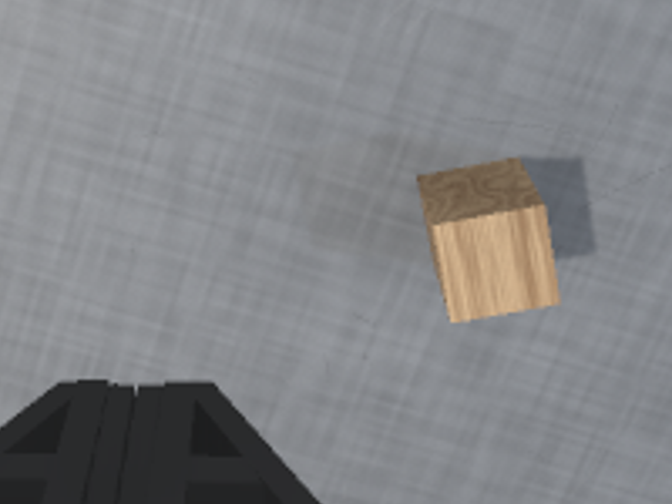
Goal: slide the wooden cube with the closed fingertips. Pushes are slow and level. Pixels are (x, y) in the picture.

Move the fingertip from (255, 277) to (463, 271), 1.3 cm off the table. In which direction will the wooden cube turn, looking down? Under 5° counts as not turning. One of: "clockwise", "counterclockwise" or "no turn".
counterclockwise
